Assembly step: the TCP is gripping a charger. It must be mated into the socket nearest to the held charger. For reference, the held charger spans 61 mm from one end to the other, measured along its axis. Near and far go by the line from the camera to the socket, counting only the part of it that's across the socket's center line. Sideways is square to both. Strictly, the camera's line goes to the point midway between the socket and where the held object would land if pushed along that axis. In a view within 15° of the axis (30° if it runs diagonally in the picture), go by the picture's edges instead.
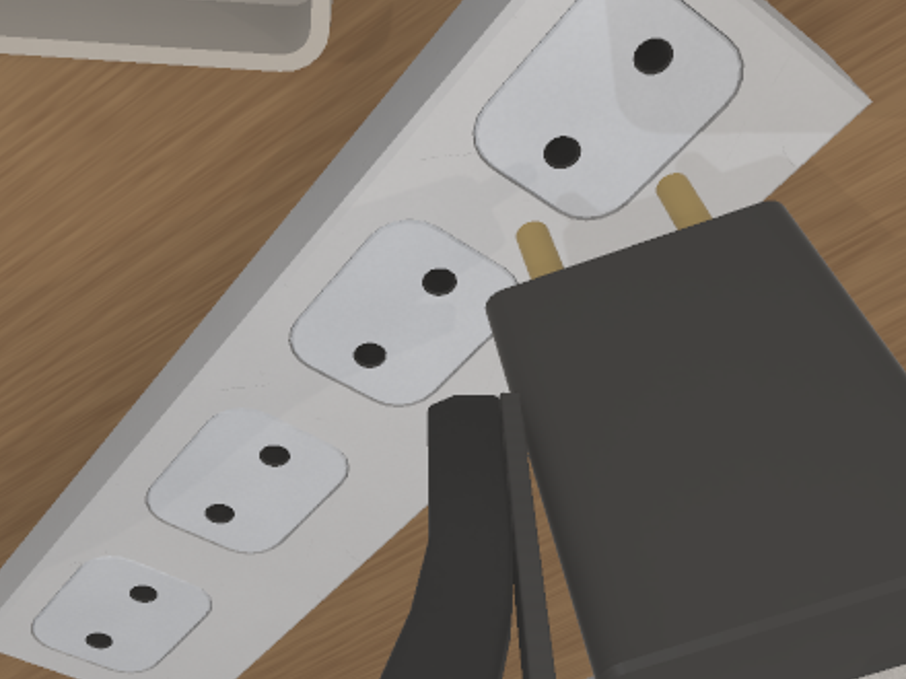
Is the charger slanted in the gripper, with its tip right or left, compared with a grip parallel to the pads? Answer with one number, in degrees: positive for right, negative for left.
-9
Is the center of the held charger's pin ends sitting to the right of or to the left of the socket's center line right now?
Left
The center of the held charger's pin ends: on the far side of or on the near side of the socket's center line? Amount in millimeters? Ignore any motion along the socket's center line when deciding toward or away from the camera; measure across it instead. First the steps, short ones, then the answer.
Tip at (600, 208), socket at (606, 106)
Gap along the axis ≈ 18.6 mm
Pushed straight in, it lands at (575, 139)
Its miss has a component of 19.2 px to the far side
Scale that way ≈ 5.96 px/mm
Offset = 19.2 / 5.96 = 3.2 mm
So: 3.2 mm to the far side
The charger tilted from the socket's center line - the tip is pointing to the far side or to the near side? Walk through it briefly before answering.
Tip at (600, 208)
50 mm back along its center line: (764, 542)
If it were straight, that would be at (712, 519)
The difference has a component of 42.6 px to the far side
At about 7.11 px/mm, that's 42.6 / 7.11 = 6.0 mm
Its back end leans asin(6.0 / 50) = 7° that way, so its tip points to the near side
So: Near side
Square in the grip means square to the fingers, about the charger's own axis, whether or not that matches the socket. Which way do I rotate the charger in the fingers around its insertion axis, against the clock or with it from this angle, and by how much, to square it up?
With the clock, 17°
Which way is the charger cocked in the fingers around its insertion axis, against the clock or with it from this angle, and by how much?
Against the clock, 17°
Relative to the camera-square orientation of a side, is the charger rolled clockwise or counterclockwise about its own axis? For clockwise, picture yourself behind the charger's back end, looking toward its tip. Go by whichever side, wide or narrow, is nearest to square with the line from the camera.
Clockwise
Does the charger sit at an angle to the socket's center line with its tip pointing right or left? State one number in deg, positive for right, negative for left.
-4
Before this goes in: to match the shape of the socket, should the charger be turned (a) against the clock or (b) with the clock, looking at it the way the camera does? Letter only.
a
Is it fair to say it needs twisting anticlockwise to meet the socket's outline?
Yes
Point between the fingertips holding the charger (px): (711, 407)
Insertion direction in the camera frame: [-0.04, -0.55, 0.83]
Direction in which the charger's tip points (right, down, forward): [-0.15, -0.61, 0.78]
